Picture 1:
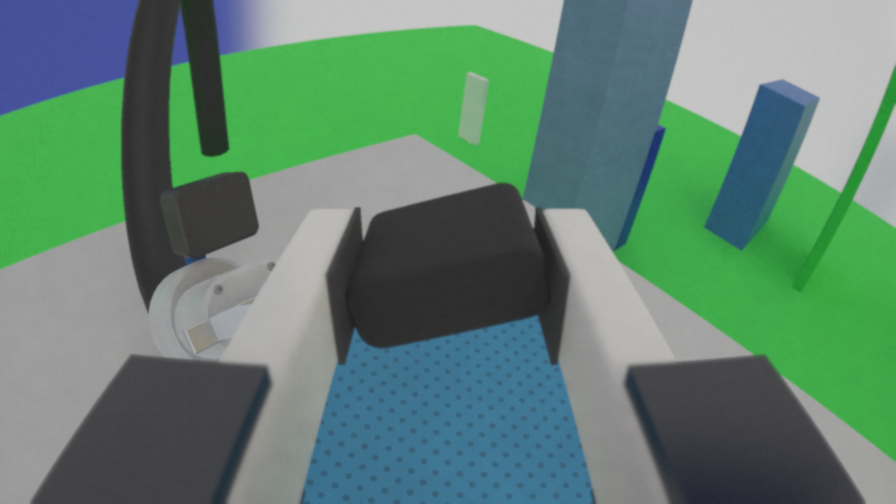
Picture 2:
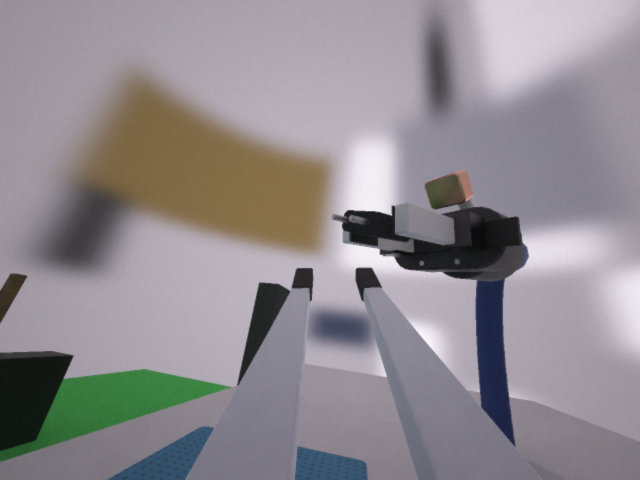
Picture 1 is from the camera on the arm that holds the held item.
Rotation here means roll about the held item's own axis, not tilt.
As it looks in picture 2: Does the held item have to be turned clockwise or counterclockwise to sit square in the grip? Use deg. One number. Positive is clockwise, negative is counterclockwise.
-15
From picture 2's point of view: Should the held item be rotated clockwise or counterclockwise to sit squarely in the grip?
counterclockwise
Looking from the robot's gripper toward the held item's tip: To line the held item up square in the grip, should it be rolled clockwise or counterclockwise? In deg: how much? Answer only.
clockwise, 15 degrees
